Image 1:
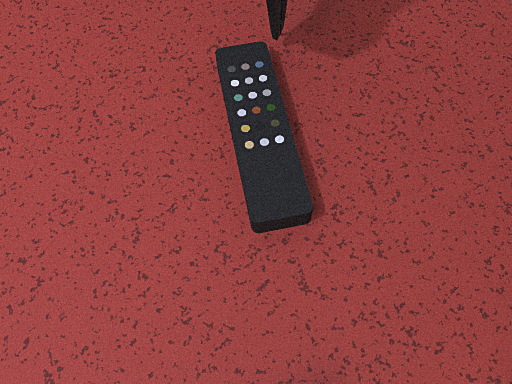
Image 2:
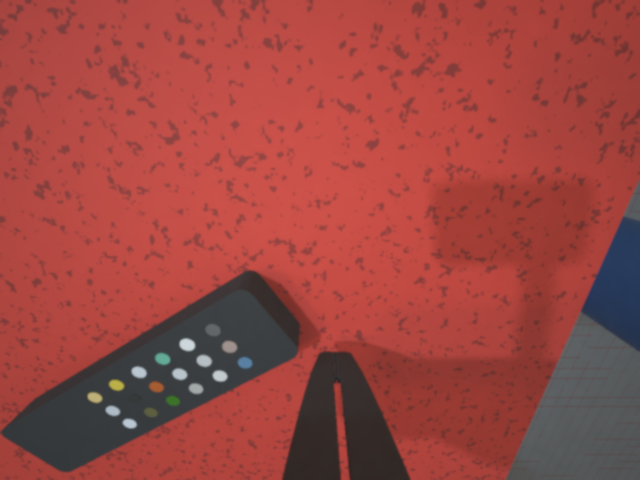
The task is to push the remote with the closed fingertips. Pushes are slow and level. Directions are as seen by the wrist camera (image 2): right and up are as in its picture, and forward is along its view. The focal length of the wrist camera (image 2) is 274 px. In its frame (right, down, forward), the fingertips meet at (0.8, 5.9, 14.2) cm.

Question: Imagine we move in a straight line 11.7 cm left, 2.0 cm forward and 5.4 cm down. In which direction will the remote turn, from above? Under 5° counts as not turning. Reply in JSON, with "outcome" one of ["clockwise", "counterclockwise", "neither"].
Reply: {"outcome": "neither"}
